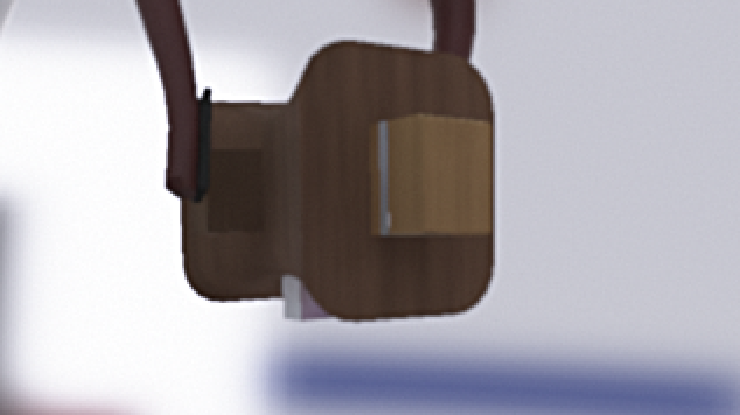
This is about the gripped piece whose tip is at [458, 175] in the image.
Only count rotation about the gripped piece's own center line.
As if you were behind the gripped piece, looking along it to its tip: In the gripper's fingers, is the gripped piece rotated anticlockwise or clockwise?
clockwise
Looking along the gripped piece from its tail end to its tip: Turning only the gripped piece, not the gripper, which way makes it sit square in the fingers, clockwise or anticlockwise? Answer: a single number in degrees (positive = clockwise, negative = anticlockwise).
-9
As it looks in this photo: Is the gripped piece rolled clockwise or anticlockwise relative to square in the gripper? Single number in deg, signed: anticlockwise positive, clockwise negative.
9
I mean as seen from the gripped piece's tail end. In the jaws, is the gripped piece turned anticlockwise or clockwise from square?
clockwise
